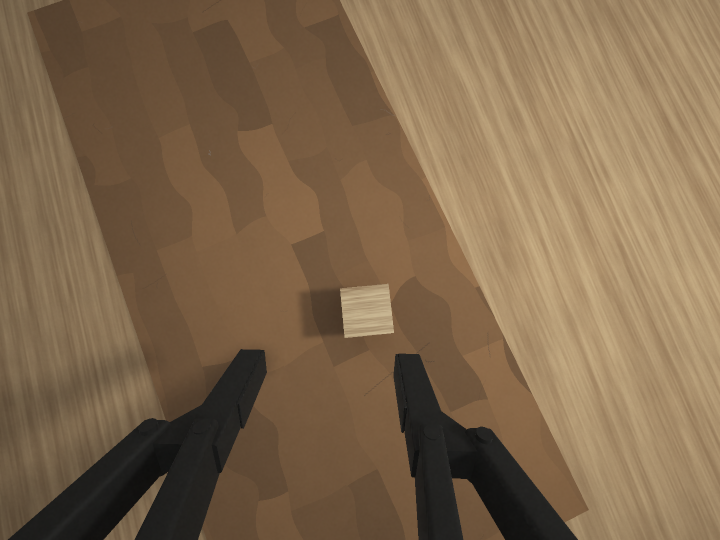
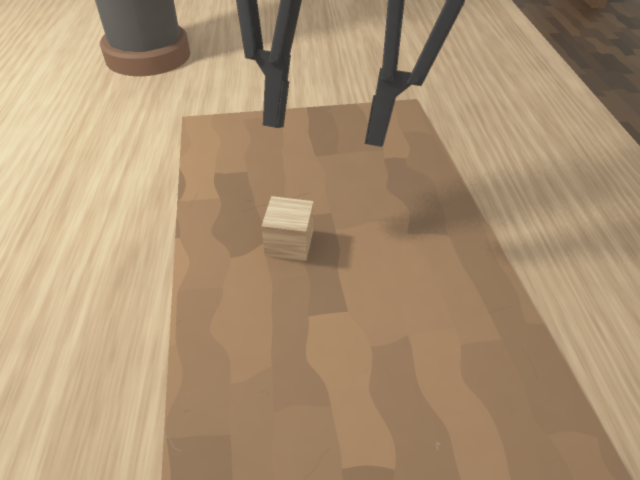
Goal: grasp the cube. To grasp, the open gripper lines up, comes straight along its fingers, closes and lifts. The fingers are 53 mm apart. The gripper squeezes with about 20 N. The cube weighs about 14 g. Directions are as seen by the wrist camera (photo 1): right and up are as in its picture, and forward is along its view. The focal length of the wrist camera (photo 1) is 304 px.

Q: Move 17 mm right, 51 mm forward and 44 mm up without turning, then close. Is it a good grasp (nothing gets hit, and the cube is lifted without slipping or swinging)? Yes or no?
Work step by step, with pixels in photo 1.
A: Open fingertips: (321, 258) and (413, 260)
Their height above the table: 34 mm
Way in: clear.
Between the pads: nothing. They close 8 mm to the side of it.
Answer: No
